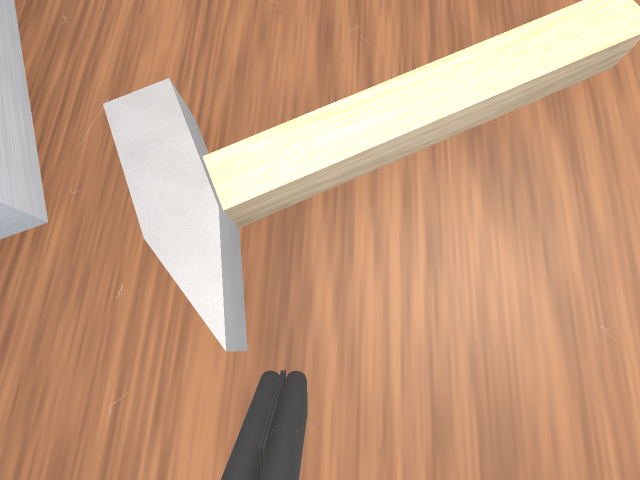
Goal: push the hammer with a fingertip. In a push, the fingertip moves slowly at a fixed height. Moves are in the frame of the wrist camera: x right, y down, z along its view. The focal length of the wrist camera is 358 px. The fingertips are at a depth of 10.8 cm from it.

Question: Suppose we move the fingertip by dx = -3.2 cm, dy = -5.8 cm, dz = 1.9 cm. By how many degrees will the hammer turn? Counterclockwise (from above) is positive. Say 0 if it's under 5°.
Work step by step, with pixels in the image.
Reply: The push goes from (284, 394) to (199, 209).
In the image, it goes mostly up.
The center of mass is at (210, 186). Projected to the push's height, it's at (206, 181).
The push's line passes left of the center of mass.
Pushing up, left of the center of mass, turns it clockwise.
Answer: -18
